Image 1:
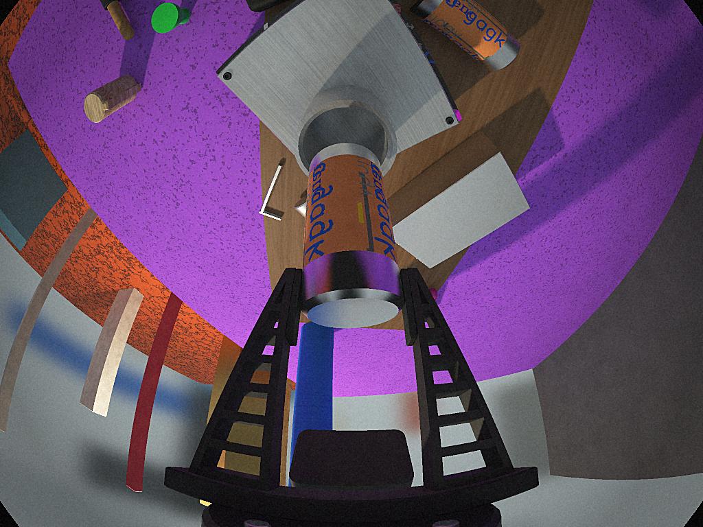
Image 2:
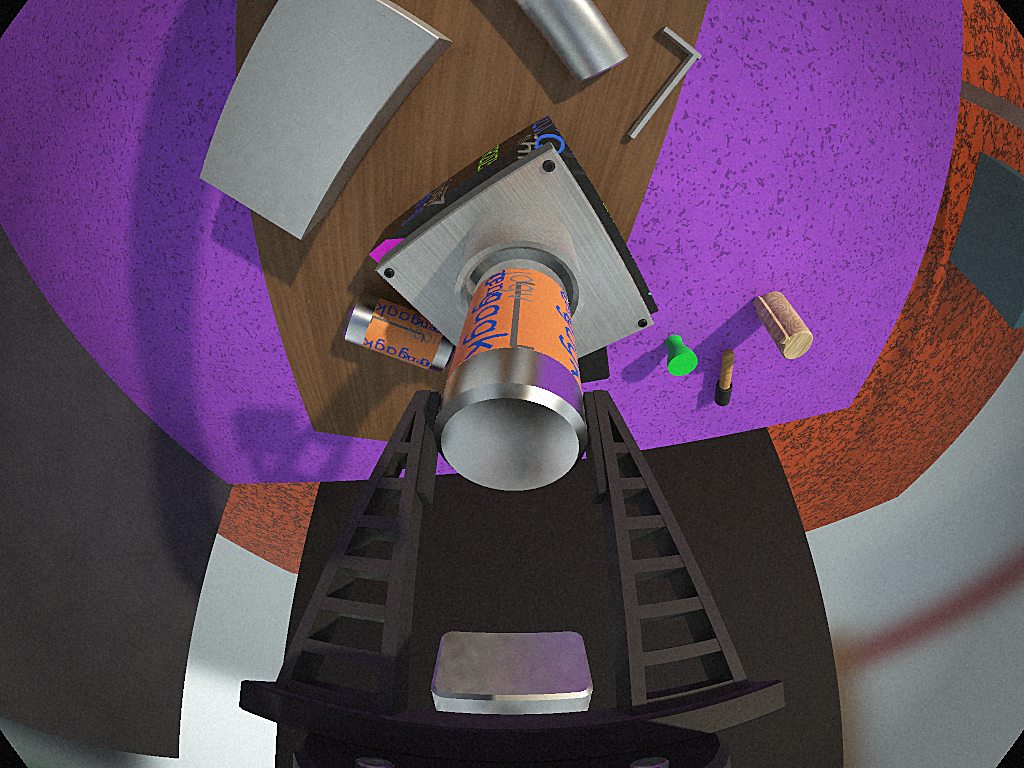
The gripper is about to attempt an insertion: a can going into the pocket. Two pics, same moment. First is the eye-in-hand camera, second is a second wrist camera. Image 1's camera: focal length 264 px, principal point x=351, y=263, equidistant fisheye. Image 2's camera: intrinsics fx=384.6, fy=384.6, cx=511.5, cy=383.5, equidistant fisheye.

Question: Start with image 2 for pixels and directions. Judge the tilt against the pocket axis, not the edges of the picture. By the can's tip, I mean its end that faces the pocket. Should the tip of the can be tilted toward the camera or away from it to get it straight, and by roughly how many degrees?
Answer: Toward the camera, 10°
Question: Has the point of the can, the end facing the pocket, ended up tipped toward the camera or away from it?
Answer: Away from it
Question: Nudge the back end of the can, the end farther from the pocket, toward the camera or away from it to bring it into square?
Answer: Away from it
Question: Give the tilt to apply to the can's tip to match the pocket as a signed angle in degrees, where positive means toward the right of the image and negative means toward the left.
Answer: -3°
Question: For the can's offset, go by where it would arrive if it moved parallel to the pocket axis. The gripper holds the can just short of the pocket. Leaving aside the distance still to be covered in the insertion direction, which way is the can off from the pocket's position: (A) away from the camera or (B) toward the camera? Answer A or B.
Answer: B
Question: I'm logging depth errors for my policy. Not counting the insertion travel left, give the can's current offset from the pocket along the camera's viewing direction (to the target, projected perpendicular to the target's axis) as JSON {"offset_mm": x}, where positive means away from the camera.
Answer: {"offset_mm": -6.2}
